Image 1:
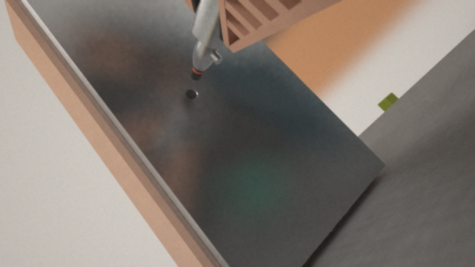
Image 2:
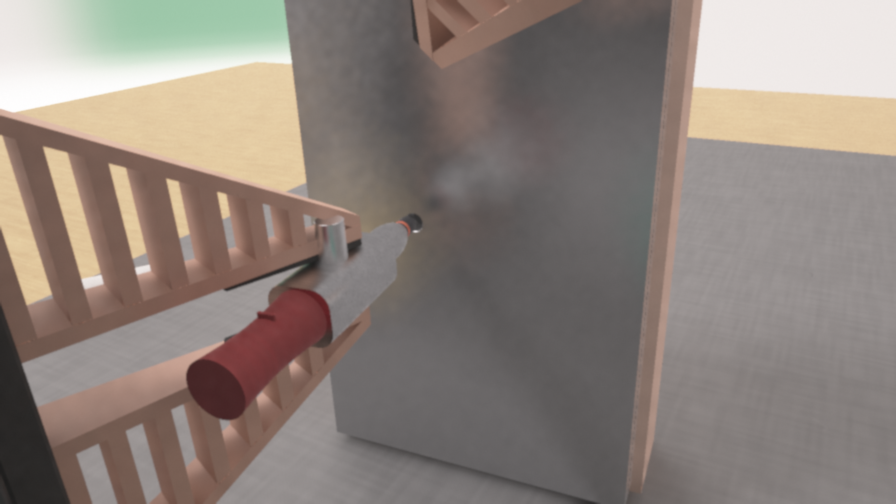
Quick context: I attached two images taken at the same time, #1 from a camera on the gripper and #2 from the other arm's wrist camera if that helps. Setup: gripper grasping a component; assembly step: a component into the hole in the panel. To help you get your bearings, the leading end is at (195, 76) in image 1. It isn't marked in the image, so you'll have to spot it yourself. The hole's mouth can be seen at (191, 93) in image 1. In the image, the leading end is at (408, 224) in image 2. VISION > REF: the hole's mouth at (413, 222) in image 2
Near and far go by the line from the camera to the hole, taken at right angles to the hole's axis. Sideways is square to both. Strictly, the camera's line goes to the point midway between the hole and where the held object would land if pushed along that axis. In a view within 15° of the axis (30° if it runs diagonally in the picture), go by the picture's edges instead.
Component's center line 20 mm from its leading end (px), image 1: (214, 28)
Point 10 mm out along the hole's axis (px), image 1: (198, 74)
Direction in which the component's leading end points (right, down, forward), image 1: [-0.37, 0.55, 0.75]
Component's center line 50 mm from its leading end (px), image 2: (266, 346)
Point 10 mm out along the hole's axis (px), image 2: (392, 239)
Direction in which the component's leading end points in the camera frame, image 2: [0.36, -0.39, 0.85]
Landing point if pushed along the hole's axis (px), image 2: (420, 214)
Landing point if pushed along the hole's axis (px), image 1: (191, 88)
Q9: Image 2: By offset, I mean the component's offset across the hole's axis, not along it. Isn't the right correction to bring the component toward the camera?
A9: No
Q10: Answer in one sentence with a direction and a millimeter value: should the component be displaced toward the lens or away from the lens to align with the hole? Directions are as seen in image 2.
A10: It should be displaced 2.6 mm away from the lens.
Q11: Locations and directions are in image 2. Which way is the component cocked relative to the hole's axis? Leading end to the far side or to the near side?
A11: Far side
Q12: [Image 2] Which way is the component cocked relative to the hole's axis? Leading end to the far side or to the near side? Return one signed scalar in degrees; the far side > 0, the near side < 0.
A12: 2
